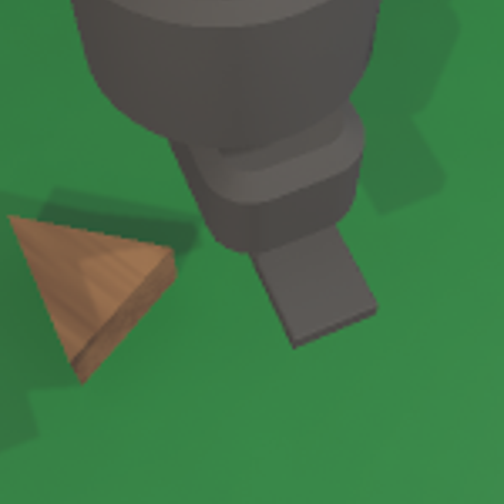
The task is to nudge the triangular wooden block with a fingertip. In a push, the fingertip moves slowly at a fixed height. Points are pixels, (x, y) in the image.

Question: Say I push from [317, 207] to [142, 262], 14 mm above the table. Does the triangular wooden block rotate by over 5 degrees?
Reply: No.
